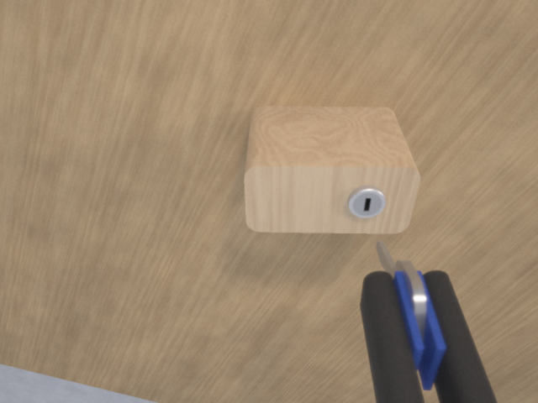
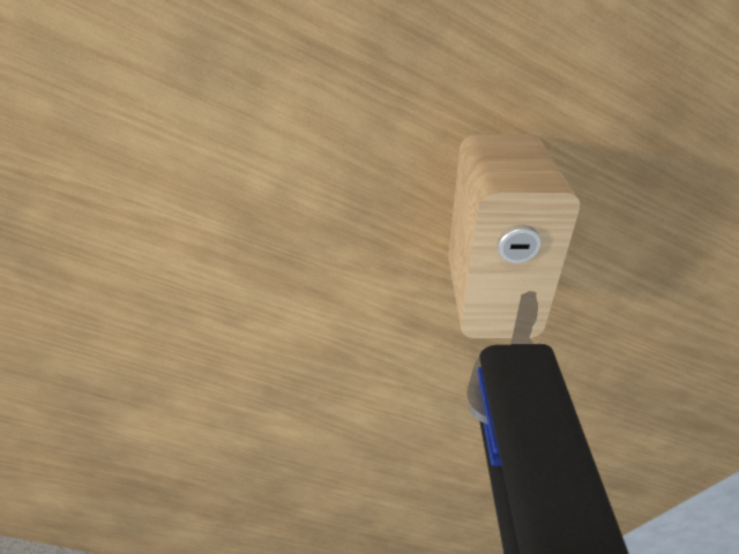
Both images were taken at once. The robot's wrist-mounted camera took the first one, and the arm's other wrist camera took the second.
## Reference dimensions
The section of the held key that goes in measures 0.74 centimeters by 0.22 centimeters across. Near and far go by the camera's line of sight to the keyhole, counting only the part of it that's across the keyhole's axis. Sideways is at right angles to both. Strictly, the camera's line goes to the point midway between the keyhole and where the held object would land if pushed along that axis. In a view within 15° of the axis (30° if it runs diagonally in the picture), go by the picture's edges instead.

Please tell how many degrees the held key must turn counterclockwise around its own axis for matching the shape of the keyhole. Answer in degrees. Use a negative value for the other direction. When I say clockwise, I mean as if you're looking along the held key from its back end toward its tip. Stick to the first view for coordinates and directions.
-2

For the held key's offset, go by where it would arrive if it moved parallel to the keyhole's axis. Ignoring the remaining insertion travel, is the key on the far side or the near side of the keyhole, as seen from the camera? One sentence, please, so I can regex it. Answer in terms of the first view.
It is on the near side.

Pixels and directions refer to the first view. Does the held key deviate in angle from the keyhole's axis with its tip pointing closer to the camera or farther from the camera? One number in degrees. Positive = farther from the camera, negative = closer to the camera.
19

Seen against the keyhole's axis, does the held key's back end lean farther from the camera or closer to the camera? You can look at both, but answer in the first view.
closer
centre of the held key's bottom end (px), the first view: (378, 246)
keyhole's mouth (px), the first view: (367, 204)
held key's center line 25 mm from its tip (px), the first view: (392, 275)
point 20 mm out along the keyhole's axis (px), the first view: (374, 234)
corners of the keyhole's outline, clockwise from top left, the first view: (365, 197), (371, 197), (369, 211), (363, 211)
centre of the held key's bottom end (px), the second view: (532, 293)
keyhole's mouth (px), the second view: (519, 246)
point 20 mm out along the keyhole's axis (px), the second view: (531, 277)
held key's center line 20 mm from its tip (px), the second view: (525, 331)
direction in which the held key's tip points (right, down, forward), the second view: [0.36, -0.60, 0.72]
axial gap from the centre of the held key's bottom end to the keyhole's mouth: 29.5 mm
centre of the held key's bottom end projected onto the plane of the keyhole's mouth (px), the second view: (514, 246)
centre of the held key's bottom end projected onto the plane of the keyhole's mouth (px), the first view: (368, 201)

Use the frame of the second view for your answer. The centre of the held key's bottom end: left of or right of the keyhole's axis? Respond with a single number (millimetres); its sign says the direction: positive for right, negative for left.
-1.8

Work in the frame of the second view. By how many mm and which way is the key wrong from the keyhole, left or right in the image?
1.8 mm left
